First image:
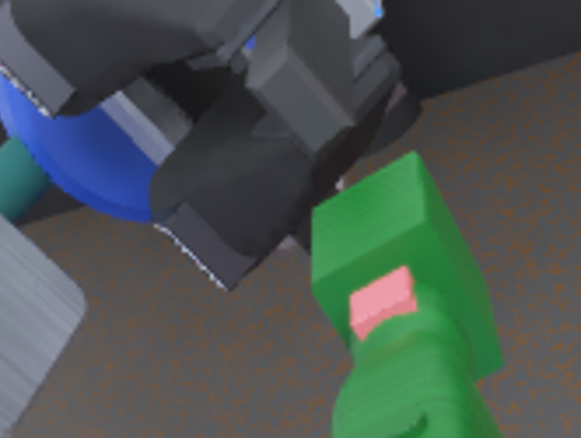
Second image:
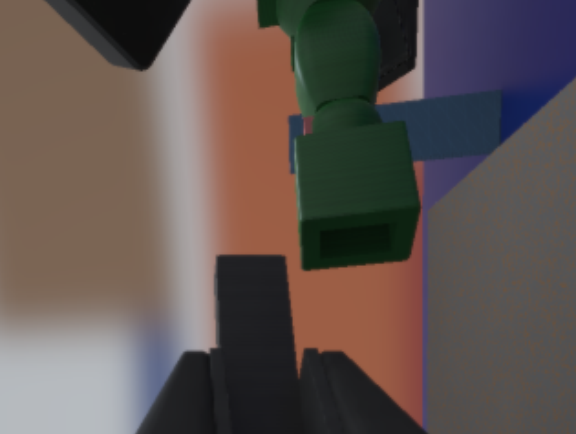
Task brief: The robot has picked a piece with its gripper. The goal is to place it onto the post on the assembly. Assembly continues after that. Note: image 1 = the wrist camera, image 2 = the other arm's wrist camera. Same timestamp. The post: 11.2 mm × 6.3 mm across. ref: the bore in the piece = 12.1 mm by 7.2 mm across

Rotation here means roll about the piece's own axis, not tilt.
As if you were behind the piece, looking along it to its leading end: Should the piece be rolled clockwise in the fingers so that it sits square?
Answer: Yes
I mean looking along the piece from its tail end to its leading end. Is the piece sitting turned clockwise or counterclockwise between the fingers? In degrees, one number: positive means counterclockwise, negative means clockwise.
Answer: 30
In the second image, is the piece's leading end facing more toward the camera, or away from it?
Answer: Toward
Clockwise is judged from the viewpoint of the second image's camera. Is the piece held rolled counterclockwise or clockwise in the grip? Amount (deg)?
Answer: Clockwise, 30°
